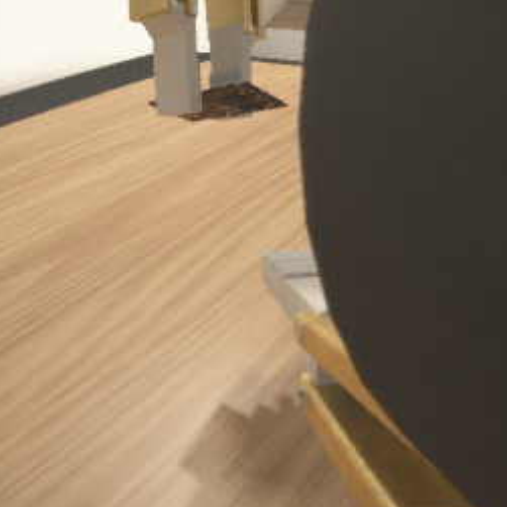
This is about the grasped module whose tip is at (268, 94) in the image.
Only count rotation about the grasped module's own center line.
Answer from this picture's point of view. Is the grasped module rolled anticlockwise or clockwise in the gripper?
clockwise
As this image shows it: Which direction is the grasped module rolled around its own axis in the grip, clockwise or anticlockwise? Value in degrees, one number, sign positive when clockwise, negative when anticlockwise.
13
